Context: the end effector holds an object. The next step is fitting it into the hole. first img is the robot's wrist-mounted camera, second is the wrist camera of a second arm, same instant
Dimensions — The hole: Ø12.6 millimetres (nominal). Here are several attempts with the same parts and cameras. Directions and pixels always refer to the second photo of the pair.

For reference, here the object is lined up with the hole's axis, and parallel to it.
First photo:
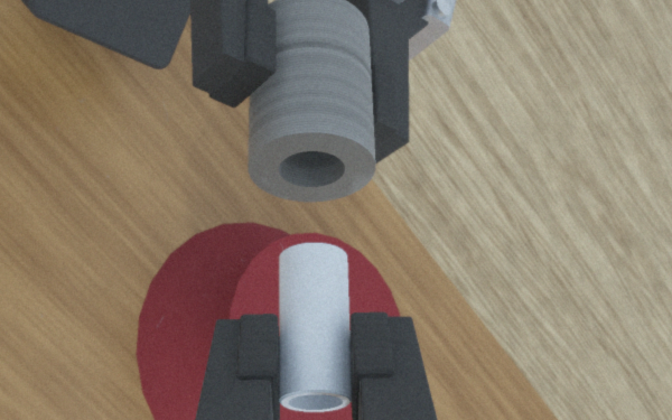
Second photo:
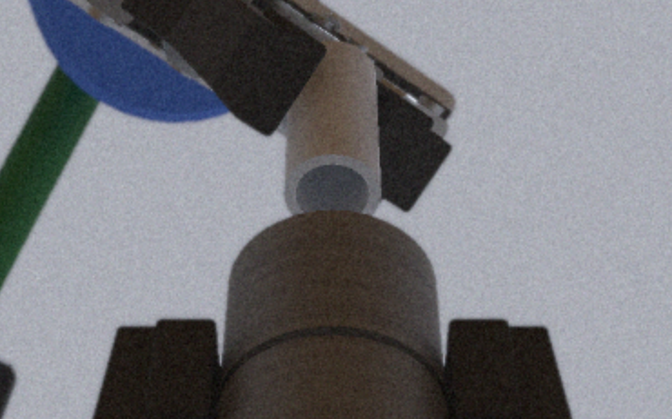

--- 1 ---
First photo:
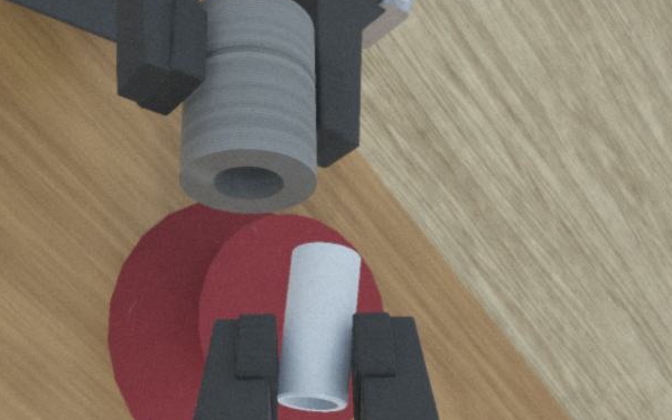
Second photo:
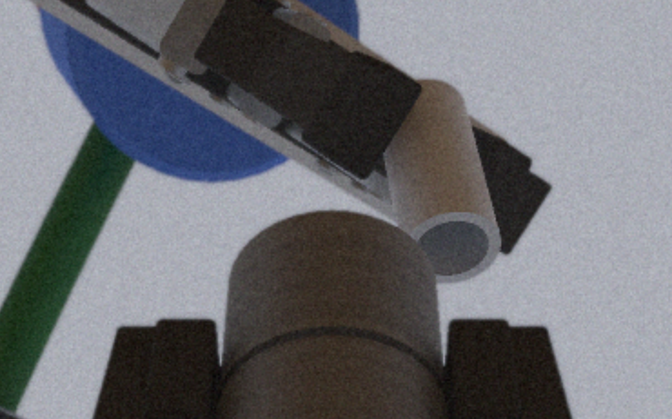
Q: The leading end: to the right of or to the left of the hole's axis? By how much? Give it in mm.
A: 14.6 mm right
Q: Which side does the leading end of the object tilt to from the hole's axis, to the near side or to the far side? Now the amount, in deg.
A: 4° to the far side
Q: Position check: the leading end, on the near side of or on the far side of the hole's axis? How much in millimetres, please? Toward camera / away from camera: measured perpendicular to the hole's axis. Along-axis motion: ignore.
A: 4.0 mm to the far side
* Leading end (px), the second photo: (451, 248)
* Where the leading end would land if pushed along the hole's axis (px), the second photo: (458, 311)

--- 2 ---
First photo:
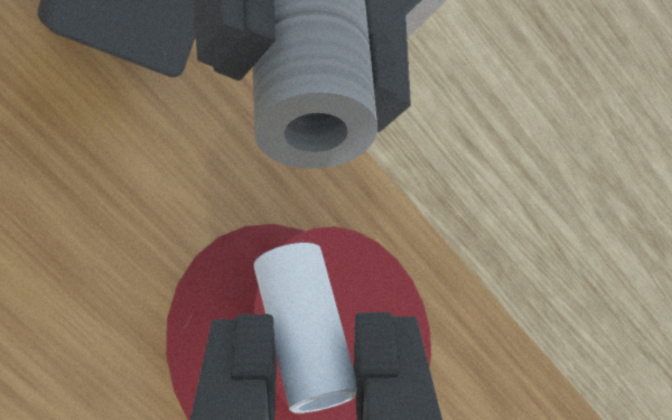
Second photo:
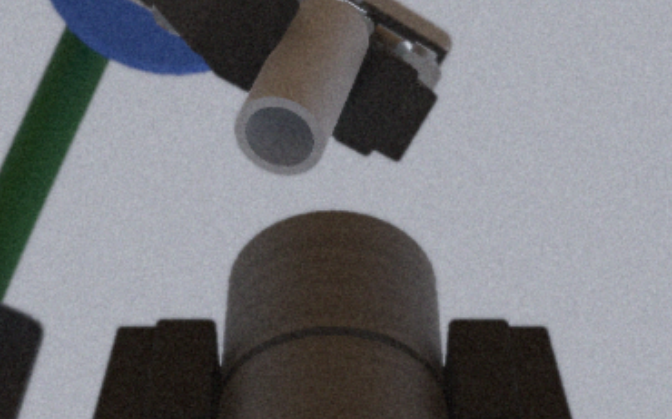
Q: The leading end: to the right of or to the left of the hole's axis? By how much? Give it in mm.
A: 7.0 mm left
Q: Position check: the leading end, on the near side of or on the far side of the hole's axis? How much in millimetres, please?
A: 1.4 mm to the near side
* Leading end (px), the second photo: (279, 137)
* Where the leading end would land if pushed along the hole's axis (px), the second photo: (272, 281)
